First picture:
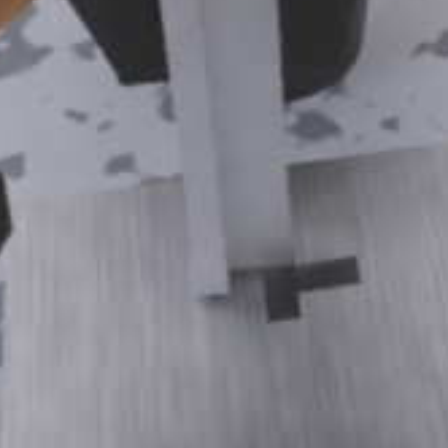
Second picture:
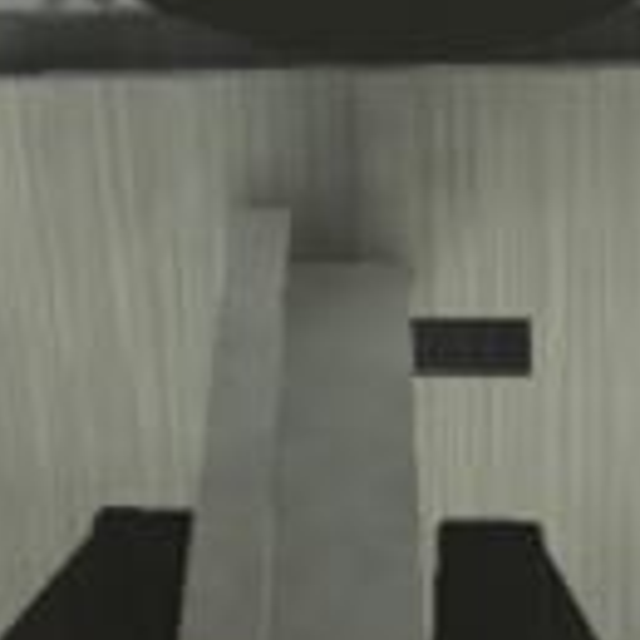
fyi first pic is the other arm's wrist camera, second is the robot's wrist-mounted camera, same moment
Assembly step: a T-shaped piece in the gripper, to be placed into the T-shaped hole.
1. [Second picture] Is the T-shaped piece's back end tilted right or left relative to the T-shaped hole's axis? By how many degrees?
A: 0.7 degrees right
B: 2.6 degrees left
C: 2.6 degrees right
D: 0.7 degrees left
C
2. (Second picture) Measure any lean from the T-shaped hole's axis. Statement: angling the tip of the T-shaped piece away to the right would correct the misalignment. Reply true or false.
true
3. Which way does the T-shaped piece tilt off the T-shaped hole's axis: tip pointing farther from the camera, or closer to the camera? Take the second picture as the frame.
farther
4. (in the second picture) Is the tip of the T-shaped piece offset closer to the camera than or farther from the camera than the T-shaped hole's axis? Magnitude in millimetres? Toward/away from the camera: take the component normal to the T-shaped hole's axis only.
4 mm closer
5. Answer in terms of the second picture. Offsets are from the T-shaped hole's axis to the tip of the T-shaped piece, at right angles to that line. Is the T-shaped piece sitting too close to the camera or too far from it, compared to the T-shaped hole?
Too close
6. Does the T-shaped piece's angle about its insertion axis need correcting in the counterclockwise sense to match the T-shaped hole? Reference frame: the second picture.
Yes.
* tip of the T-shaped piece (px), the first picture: (244, 256)
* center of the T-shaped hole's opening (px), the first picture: (311, 276)
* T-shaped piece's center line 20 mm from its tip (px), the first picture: (236, 164)
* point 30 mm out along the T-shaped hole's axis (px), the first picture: (295, 140)
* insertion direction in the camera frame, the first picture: [-0.02, 0.70, 0.71]
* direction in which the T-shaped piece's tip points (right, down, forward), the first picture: [-0.06, 0.72, 0.69]
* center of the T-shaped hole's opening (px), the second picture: (440, 347)
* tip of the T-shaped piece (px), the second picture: (320, 291)
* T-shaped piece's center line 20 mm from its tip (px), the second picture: (316, 407)
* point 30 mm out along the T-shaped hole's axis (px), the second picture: (432, 546)
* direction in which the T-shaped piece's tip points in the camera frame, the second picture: [-0.02, -0.45, 0.89]
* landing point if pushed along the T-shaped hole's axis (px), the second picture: (320, 288)
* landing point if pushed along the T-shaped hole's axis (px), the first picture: (244, 258)
